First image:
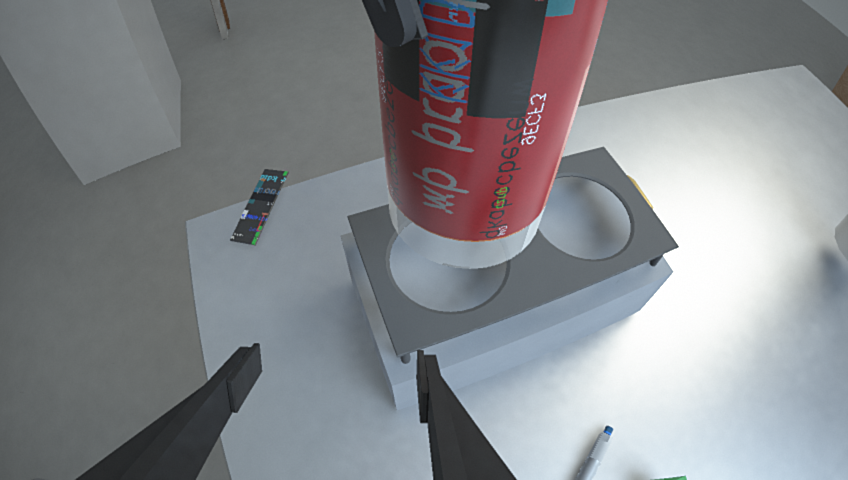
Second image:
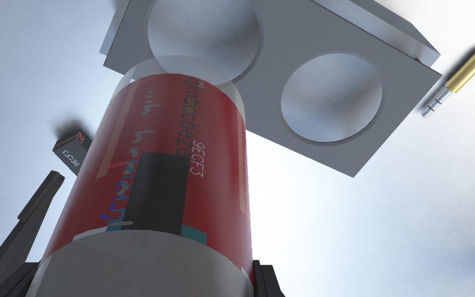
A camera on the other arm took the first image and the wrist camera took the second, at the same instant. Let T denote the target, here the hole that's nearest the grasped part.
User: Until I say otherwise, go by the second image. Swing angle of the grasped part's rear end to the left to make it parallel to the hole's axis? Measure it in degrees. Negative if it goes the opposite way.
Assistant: -0.5
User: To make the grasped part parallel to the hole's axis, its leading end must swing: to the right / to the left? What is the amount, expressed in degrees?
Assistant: left, 0.5°
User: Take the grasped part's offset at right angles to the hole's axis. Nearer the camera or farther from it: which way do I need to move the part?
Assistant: Nearer the camera.
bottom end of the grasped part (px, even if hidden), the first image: x=465, y=205
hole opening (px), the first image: x=448, y=257
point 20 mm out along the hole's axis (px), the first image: x=450, y=235
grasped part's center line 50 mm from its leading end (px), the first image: x=476, y=106
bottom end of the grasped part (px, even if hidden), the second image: x=179, y=114
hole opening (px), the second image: x=203, y=37
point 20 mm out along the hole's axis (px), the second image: x=202, y=52
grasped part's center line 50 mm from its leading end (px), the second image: x=166, y=185
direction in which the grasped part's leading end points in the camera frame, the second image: [-0.02, -0.57, 0.82]
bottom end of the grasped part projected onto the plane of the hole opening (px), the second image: x=187, y=57
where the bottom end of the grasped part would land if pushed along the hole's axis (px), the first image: x=454, y=282
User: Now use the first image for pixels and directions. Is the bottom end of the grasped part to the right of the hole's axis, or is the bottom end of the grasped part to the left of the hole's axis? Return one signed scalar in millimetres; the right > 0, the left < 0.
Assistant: +4.7
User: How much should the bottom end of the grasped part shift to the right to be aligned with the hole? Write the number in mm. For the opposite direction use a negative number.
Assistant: -4.7
